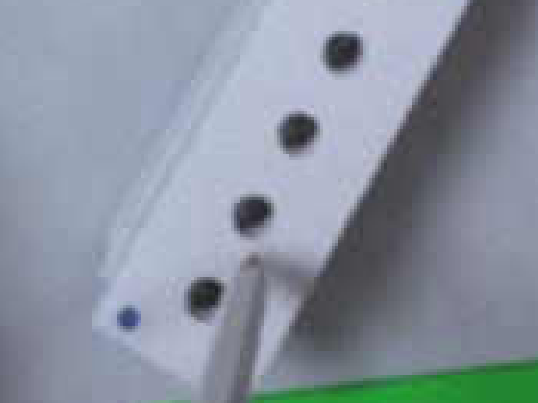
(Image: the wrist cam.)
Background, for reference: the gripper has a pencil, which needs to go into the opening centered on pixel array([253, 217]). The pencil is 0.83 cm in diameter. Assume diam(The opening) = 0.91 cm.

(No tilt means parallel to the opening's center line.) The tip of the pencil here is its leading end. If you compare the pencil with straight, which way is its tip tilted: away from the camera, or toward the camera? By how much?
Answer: Away from the camera, 6 degrees

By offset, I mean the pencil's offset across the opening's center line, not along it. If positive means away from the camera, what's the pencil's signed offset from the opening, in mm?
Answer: +7.3 mm

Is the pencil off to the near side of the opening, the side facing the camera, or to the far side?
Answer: far

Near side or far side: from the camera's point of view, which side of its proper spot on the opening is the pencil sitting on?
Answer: Far side

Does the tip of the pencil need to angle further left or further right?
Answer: Further left
